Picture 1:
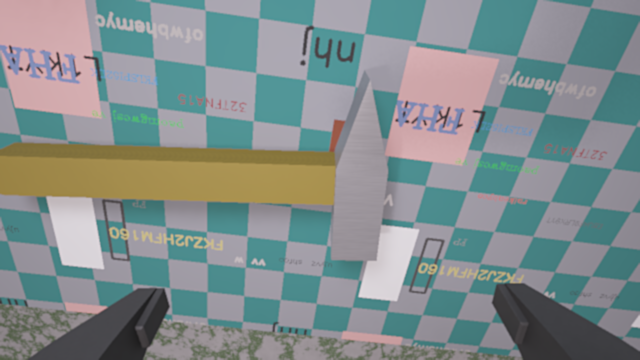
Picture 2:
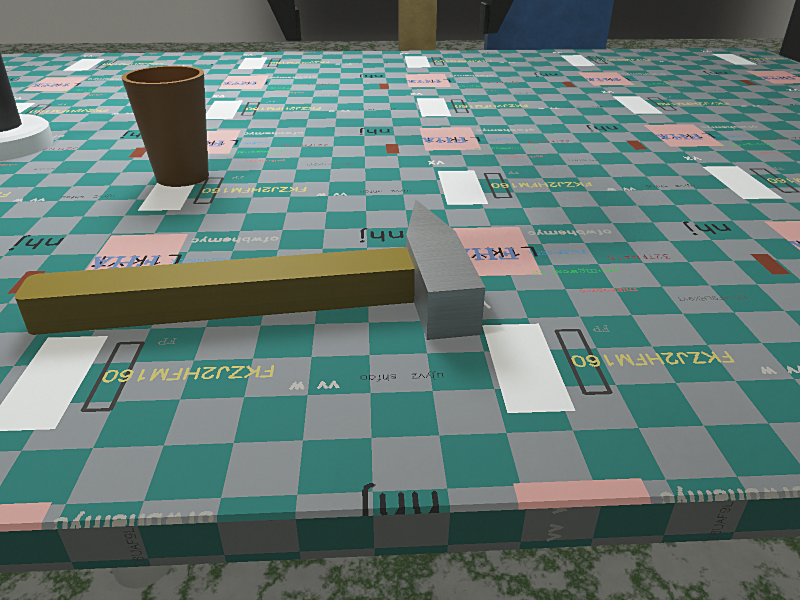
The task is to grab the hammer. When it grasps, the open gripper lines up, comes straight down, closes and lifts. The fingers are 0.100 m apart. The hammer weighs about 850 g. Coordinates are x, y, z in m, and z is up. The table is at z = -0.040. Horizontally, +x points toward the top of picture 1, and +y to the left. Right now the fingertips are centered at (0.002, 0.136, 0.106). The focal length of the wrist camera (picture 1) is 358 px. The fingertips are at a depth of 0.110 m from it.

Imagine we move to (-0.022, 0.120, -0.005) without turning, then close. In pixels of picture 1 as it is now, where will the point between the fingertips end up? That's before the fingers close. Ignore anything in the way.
(351, 190)

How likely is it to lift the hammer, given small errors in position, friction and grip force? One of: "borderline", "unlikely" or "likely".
unlikely

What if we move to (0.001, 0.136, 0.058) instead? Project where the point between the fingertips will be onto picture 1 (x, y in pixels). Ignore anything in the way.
(327, 212)

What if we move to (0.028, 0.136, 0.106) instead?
(330, 223)

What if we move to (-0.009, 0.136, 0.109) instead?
(328, 326)
